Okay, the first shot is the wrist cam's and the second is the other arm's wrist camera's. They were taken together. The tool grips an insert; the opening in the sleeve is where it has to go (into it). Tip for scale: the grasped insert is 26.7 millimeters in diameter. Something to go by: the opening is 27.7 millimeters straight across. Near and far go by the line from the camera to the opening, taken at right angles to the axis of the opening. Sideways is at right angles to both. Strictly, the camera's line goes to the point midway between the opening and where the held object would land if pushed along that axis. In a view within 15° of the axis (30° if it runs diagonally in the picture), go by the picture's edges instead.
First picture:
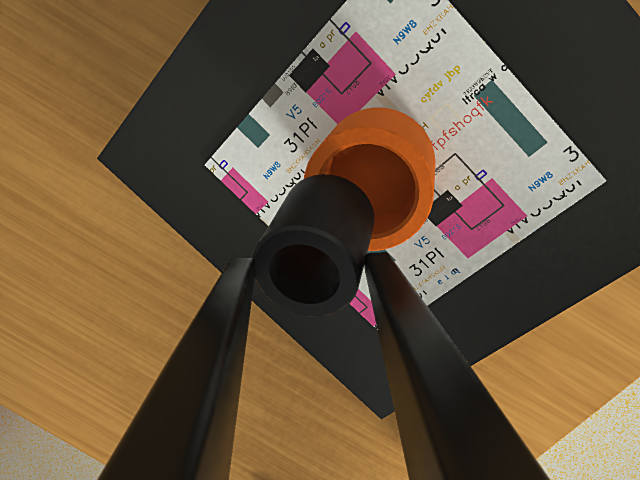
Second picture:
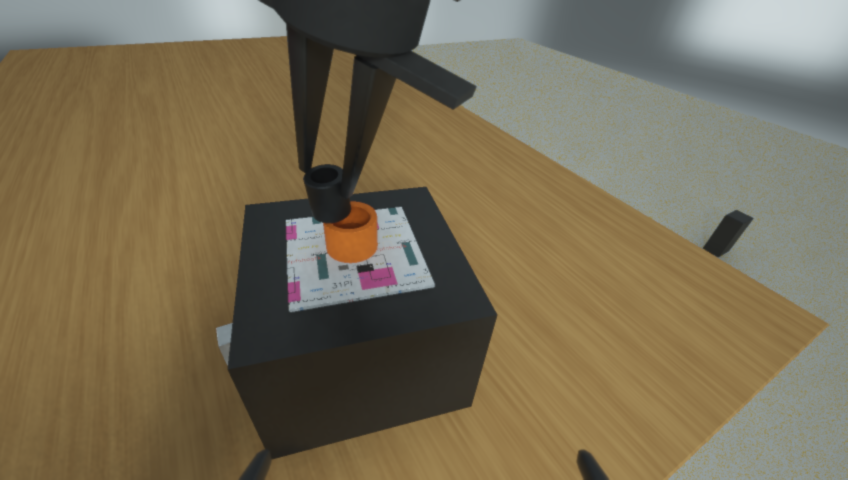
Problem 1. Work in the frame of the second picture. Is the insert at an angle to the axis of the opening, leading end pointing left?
no
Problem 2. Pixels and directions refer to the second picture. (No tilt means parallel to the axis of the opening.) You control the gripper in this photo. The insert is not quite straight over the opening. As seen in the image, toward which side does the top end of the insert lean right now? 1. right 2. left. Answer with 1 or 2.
2
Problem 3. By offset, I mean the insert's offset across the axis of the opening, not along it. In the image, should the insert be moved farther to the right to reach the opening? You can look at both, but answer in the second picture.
Yes
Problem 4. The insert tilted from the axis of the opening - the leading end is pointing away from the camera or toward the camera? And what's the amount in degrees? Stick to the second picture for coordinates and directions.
4.7° away
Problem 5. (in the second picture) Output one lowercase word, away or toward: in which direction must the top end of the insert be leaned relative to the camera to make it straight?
away
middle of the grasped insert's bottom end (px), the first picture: (328, 216)
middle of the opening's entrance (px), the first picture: (366, 192)
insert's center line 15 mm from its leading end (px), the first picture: (317, 244)
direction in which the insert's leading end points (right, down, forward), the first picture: [0.21, -0.52, 0.83]
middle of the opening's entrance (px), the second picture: (350, 216)
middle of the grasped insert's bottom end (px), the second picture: (331, 210)
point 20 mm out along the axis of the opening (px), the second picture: (348, 191)
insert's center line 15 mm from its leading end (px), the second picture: (328, 193)
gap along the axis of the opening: 4.6 mm
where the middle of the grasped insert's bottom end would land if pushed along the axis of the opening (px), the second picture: (332, 215)
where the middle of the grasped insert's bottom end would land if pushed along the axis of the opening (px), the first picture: (331, 210)
